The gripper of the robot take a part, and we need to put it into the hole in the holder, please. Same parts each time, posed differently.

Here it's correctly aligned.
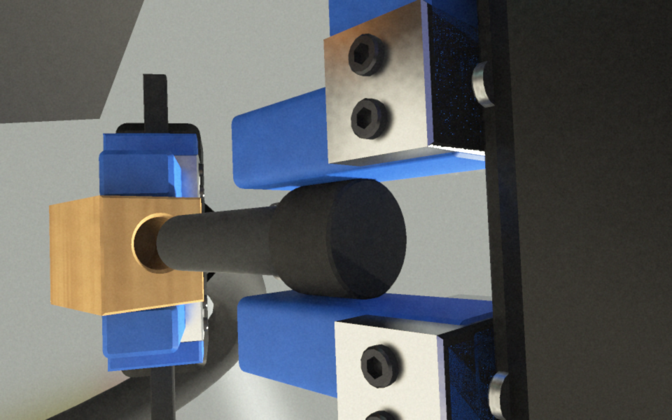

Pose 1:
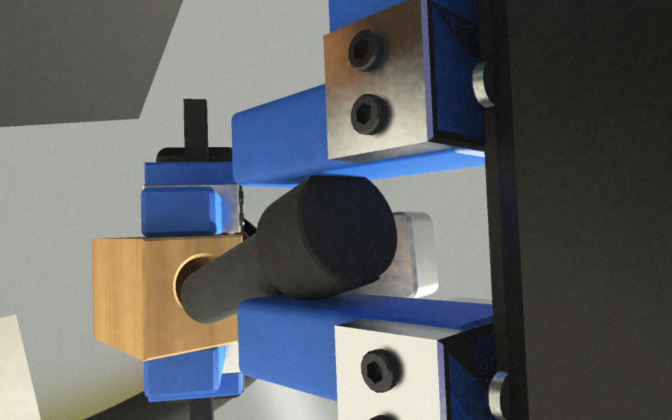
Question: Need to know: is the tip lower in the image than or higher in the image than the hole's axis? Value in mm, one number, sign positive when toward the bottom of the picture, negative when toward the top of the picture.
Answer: 3
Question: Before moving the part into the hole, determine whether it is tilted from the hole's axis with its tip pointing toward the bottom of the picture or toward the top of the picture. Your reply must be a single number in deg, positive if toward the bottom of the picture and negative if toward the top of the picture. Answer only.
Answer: 14
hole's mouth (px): (202, 284)
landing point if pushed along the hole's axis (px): (200, 294)

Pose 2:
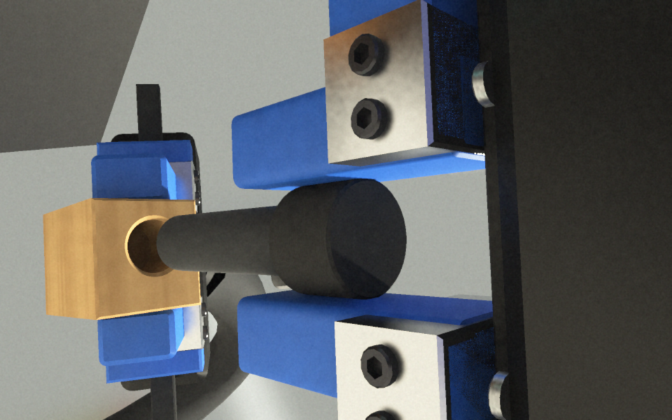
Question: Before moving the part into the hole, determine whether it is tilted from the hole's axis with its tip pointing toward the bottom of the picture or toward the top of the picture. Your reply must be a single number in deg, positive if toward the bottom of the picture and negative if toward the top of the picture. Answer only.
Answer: -3
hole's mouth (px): (155, 245)
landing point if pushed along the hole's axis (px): (162, 245)

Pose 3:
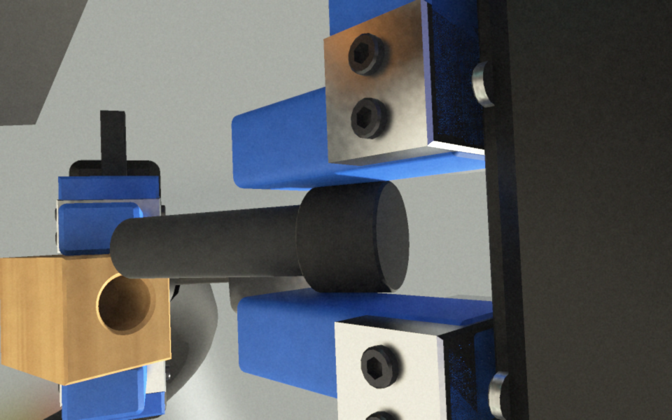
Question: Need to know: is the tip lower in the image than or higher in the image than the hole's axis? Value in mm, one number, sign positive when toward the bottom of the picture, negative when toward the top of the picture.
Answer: -13
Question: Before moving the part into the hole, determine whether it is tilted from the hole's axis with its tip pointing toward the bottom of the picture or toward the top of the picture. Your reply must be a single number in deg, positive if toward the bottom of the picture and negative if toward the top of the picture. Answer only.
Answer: 2
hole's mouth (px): (127, 302)
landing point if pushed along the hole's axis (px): (102, 249)

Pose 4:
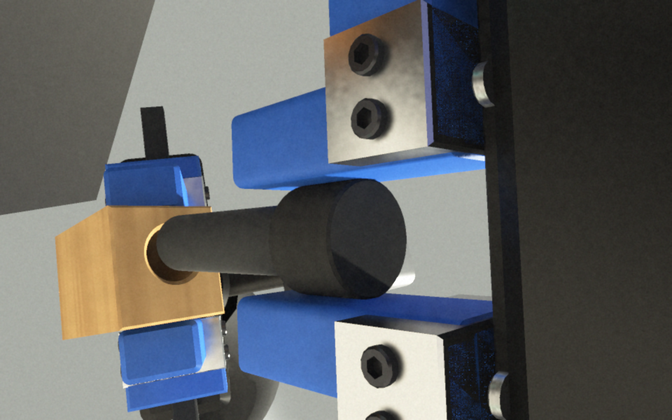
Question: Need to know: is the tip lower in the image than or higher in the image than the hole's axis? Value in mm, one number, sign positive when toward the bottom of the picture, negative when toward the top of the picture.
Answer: -2
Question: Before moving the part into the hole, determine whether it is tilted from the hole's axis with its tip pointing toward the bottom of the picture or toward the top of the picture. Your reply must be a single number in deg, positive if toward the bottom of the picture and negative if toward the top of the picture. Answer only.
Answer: -9
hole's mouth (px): (175, 253)
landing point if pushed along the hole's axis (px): (175, 245)

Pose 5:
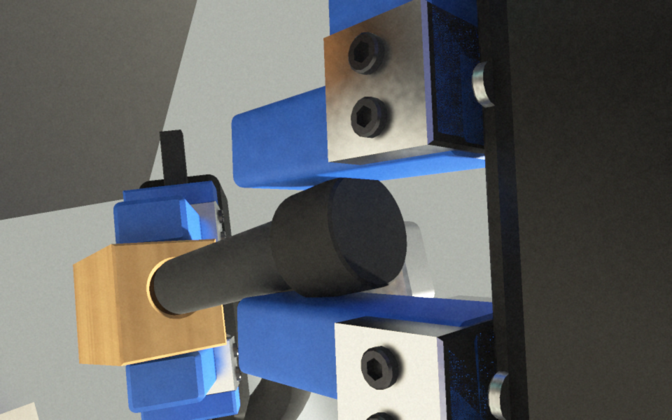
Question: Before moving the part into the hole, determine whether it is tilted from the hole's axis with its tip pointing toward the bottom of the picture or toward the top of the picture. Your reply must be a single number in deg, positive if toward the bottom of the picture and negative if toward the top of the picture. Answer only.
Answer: 2
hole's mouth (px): (177, 287)
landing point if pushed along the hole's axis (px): (167, 288)

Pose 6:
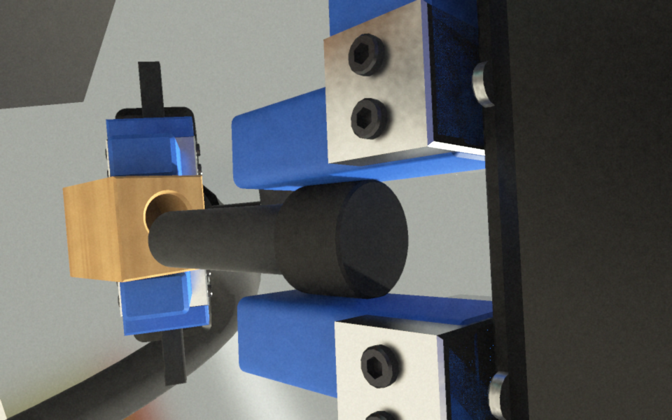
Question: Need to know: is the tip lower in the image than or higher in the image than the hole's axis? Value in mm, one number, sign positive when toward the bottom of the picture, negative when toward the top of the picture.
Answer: 6
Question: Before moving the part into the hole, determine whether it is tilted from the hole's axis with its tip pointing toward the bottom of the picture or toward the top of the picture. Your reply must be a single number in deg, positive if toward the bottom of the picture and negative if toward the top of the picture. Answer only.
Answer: -1
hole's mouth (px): (169, 217)
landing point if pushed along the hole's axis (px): (129, 240)

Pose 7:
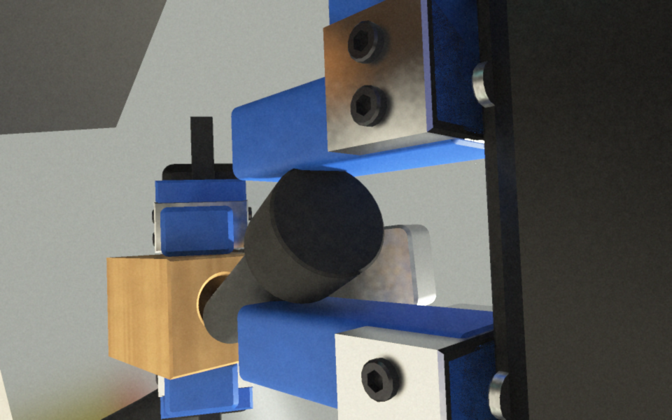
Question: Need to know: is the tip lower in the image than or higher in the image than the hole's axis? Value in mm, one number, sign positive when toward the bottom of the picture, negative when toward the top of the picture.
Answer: 3
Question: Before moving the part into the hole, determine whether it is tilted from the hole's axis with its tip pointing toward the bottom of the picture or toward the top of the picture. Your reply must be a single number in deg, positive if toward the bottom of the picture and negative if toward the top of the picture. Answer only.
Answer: 17
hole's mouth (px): (224, 302)
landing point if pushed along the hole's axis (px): (219, 314)
